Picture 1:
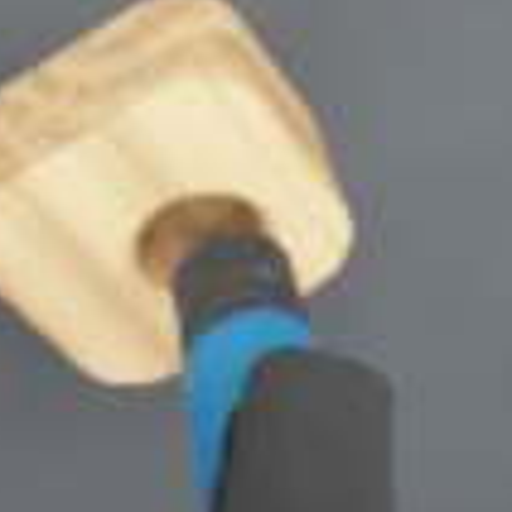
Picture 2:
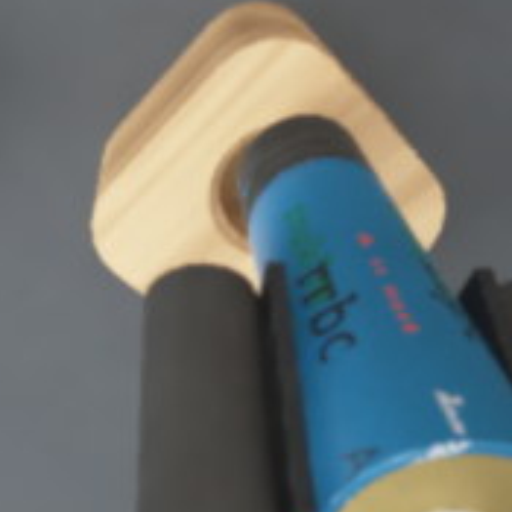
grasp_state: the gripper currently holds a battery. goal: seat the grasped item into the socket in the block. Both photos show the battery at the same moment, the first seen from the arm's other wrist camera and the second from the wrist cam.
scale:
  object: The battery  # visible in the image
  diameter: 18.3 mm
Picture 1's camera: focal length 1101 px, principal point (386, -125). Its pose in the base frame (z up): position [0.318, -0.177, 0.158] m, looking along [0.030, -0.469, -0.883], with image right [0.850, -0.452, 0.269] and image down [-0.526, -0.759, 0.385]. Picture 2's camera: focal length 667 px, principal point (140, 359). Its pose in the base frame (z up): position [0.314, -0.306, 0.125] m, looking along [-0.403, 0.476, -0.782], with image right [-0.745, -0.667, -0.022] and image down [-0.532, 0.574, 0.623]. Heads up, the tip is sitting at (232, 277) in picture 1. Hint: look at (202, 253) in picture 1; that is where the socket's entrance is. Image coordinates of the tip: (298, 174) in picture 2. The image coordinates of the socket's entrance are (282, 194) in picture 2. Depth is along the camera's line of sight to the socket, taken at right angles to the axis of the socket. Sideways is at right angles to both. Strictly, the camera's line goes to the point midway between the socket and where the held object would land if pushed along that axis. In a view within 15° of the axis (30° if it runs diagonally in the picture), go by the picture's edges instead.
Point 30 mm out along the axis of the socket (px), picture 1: (230, 415)
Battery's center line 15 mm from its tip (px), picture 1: (248, 354)
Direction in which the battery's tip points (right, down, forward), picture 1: [-0.27, -0.39, 0.88]
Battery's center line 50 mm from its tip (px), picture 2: (388, 397)
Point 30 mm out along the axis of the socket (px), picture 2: (318, 299)
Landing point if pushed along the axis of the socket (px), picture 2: (294, 165)
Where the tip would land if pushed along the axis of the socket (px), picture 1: (229, 262)
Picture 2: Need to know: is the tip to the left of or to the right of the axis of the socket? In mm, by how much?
Right, 3.2 mm
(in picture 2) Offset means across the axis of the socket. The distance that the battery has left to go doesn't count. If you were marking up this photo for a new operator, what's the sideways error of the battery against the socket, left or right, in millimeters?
Right, 3.2 mm
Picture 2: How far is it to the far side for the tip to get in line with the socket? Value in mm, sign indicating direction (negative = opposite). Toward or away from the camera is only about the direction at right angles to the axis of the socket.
3.7
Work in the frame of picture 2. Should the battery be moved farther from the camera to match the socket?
Yes
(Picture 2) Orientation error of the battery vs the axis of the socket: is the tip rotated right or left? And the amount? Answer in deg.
0°
